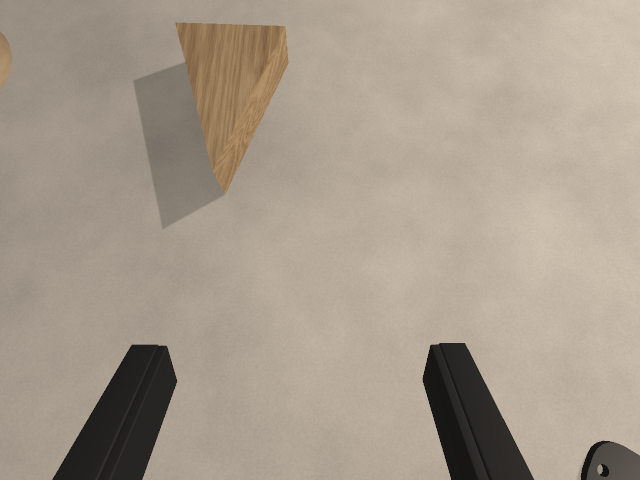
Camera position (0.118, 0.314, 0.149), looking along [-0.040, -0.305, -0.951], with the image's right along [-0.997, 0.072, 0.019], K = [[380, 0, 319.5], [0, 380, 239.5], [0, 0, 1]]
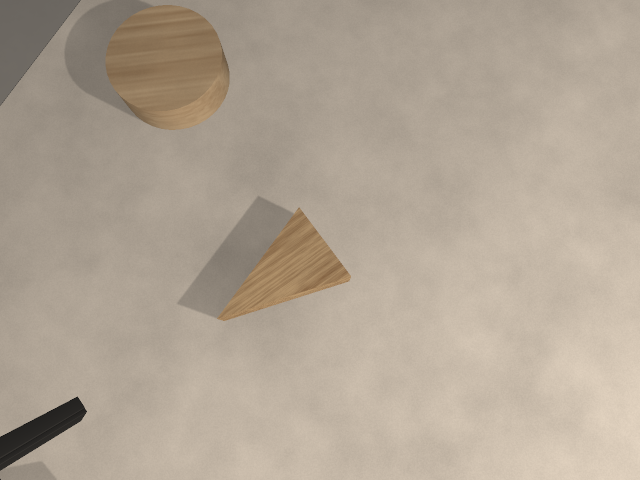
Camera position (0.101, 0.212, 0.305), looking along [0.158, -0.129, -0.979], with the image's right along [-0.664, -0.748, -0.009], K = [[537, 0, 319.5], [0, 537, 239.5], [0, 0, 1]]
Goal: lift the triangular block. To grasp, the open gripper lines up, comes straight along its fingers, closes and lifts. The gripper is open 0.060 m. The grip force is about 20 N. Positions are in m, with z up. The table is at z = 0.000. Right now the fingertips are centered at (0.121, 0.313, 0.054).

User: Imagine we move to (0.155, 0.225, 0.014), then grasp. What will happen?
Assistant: It's held firmly, and lifts cleanly.
